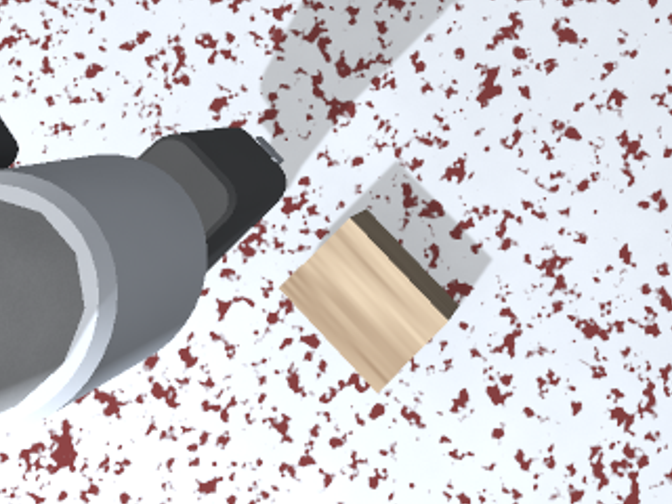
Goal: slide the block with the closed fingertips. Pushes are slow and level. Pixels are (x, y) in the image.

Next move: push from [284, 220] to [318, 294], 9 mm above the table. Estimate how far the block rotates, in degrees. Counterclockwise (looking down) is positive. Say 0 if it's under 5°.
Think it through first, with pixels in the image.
In the image, it goes mostly down.
The center of mass is at [371, 297].
The push's line passes left of the center of mass.
Pushing down, left of the center of mass, turns it counterclockwise.
Answer: 12
